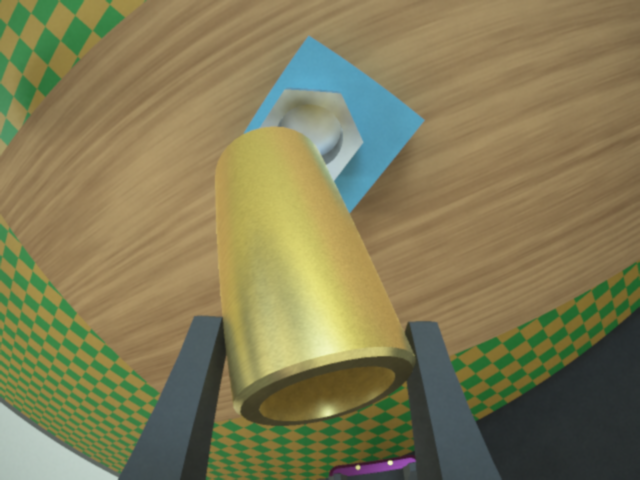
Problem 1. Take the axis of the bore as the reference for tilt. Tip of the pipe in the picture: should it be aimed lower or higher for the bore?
lower

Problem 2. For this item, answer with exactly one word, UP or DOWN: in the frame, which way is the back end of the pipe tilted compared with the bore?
DOWN

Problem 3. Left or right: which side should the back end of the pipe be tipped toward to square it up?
Left

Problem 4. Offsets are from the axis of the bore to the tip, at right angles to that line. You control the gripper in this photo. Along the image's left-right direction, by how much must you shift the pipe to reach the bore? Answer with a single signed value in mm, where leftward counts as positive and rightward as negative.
-10 mm

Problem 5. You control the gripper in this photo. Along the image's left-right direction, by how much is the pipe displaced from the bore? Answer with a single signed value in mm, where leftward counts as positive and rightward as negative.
+10 mm

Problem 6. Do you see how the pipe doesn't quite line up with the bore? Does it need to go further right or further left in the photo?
It needs to go further right.

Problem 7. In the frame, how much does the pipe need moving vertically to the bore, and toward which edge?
5 mm, toward the bottom edge

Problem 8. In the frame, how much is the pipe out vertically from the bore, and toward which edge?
5 mm, toward the top edge
